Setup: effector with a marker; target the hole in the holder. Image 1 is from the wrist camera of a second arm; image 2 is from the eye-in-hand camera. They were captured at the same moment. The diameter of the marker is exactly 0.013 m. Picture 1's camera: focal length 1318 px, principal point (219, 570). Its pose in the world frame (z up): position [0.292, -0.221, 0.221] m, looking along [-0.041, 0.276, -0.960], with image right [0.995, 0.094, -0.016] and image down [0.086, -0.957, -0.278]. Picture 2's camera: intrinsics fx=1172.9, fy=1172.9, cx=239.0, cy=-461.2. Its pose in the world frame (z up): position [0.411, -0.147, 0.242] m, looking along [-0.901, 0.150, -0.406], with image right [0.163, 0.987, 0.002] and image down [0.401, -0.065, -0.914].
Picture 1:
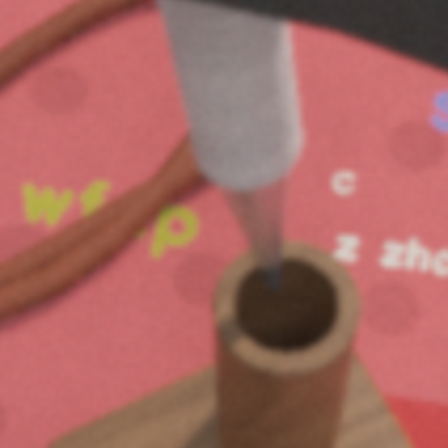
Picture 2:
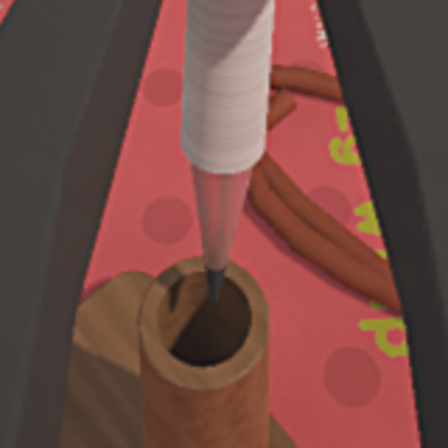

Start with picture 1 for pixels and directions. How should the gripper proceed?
Tilt the marker's back end 7.4 degrees right and 4.3 degrees to the near side, pivoting on its bottom. Move the marker 2 mm right and 2 mm to the near side. Then push it straight in.
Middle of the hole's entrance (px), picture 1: (286, 304)
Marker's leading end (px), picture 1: (274, 287)
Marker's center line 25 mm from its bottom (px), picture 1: (253, 175)
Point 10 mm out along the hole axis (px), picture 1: (289, 269)
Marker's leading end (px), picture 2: (213, 297)
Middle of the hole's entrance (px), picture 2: (204, 317)
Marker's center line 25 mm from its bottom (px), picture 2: (220, 172)
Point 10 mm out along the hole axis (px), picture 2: (203, 276)
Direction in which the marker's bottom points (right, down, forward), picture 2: [-0.05, 0.96, 0.27]
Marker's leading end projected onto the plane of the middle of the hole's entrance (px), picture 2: (213, 303)
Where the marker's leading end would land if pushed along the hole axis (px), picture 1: (273, 292)
